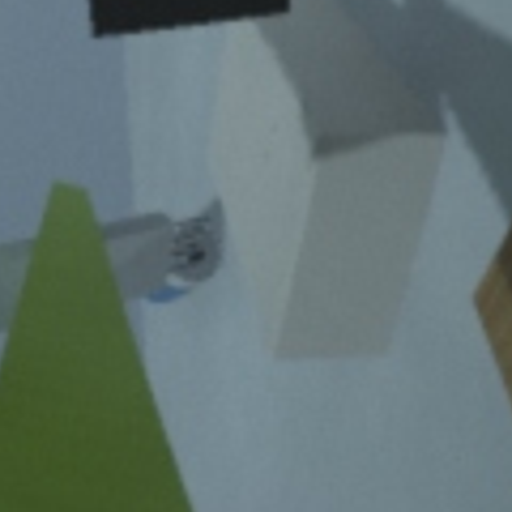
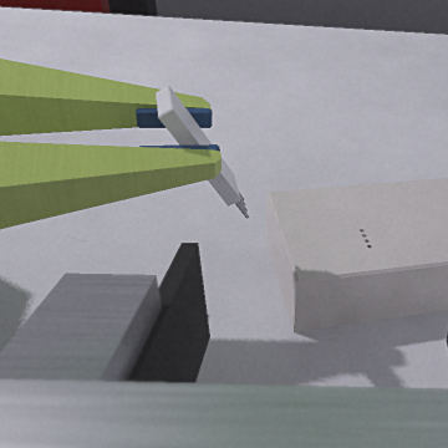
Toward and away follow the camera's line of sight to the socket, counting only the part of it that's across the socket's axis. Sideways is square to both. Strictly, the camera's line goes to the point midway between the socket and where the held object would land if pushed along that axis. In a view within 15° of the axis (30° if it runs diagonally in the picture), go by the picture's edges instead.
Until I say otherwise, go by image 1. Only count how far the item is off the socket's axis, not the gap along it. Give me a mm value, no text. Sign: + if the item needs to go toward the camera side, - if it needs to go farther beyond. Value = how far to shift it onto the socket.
-33.2

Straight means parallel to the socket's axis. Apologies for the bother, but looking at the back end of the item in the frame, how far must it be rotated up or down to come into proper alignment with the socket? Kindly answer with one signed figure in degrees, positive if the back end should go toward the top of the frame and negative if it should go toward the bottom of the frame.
+13.5°

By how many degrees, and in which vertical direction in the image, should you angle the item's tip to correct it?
13.5° down

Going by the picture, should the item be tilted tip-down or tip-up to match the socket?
tip-down

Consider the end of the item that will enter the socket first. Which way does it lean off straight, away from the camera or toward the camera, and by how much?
Away from the camera, 26.4°

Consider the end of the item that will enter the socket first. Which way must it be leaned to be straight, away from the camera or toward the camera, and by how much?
Toward the camera, 26.4°

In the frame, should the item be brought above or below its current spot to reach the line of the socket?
Above

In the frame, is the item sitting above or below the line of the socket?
Below

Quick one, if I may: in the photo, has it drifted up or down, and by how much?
Down, 15.0 mm
